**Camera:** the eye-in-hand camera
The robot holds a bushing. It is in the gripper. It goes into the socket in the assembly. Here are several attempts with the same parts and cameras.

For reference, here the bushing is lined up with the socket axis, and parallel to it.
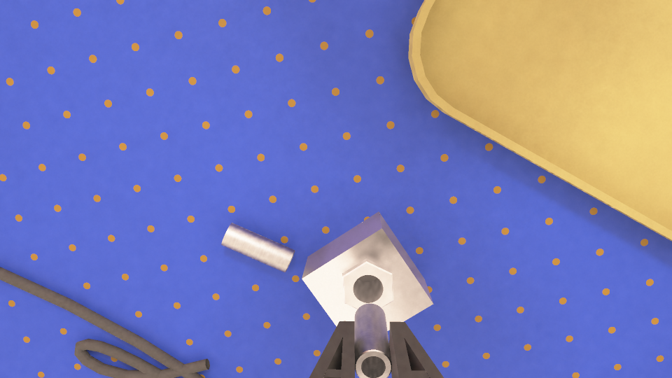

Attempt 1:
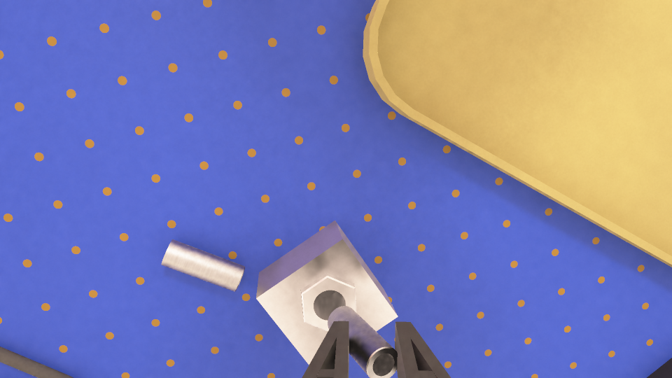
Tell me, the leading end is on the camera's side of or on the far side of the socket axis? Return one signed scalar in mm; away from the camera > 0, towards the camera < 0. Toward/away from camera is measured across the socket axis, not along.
1

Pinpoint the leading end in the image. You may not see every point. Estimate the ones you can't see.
[342, 320]

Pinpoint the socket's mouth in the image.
[329, 305]

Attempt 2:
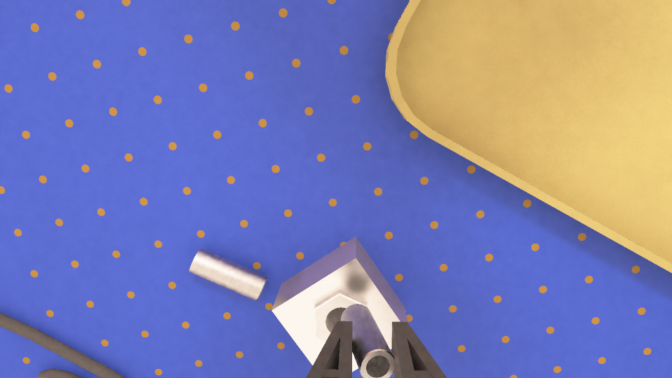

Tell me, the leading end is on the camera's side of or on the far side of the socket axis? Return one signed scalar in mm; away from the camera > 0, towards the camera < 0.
-6

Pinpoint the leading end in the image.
[356, 318]

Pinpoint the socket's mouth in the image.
[341, 322]

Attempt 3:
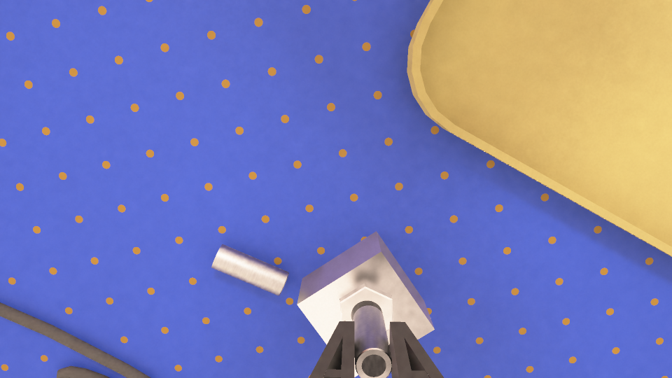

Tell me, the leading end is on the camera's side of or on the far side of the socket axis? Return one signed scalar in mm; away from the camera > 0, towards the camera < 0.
-4

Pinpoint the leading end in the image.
[368, 320]

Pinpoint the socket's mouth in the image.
[366, 315]

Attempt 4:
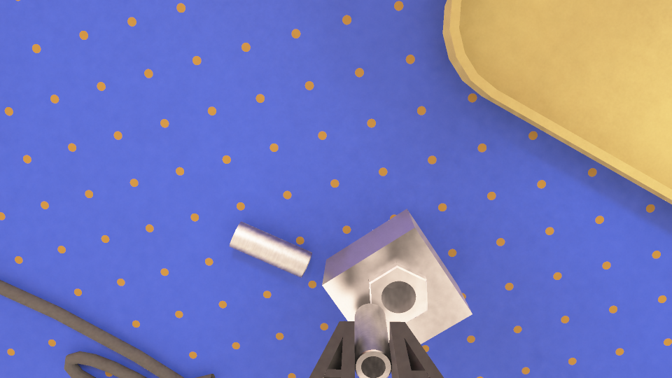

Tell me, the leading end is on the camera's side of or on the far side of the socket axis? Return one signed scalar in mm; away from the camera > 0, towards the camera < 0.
5

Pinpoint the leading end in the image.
[370, 317]

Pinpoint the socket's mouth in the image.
[398, 297]
